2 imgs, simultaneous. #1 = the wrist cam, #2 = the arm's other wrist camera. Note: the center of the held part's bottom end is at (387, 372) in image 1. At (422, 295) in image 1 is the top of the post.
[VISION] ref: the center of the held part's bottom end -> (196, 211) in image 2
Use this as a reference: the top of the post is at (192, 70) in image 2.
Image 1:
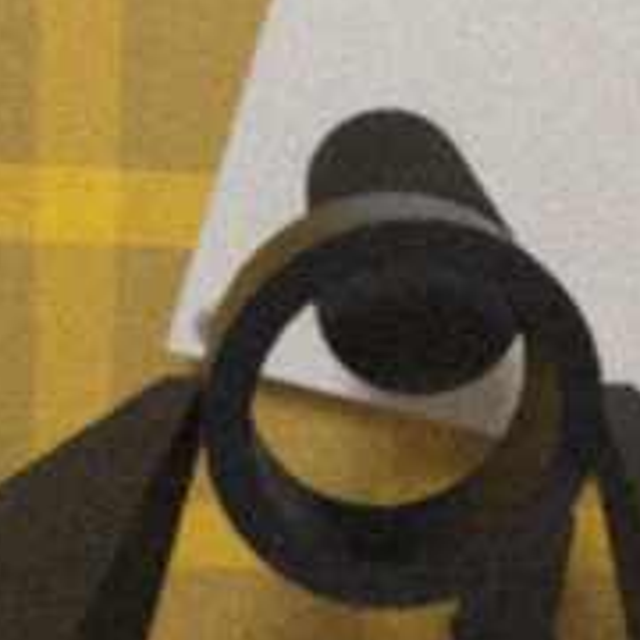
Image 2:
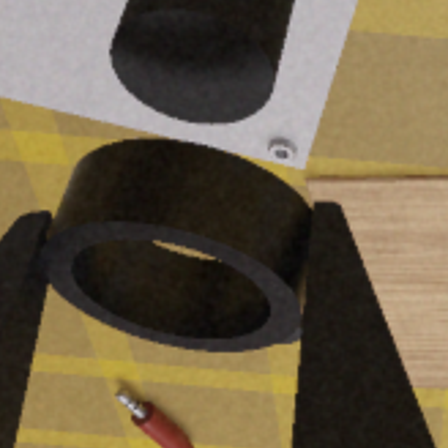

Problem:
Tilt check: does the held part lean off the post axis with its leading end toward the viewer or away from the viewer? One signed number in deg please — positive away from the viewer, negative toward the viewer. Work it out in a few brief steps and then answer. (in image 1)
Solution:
If it were straight, the held part would be seen about 23° from end-on
It's seen about 20° from end-on
Its back end leans 23 - 20 = 3° toward the viewer, so its leading end points away from the viewer
=> 3

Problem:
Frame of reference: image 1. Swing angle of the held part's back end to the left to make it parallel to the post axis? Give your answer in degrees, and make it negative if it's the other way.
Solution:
4

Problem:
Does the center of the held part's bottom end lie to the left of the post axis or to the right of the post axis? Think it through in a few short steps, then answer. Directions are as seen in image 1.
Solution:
Leading end at (387, 372), post at (422, 295)
Gap along the axis ≈ 22.7 mm
Pushed straight on, it lands at (369, 285)
Its miss has a component of 49.1 px to the left
Scale that way ≈ 9.83 px/mm
Offset = 49.1 / 9.83 = 5.0 mm
=> Left

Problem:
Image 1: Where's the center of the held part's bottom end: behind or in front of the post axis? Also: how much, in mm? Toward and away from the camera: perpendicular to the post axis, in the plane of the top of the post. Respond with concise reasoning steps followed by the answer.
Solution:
Image 1: leading end at (387, 372), post at (422, 295)
Image 2: leading end at (196, 211), post at (192, 70)
Let g be the gap along the axis, d the offset away from image 1's camera, and s the offset to the right in image 1
s ≈ -5.0 mm
In image 1 it looks 5.1 mm out along the axis: 0.34 g + 0.94 d + 0.05 s = 5.1
In image 2 it looks 16.4 mm out along the axis: 0.75 g - 0.52 d + 0.4 s = 16.4
Solving: g = 22.8 mm, d = -2.5 mm
=> In front, 2.5 mm
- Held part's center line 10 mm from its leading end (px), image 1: (406, 412)
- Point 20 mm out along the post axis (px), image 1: (448, 370)
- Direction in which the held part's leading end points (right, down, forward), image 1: [-0.18, -0.15, 0.97]
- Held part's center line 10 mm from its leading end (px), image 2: (174, 282)
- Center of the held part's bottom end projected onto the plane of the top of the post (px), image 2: (233, 77)
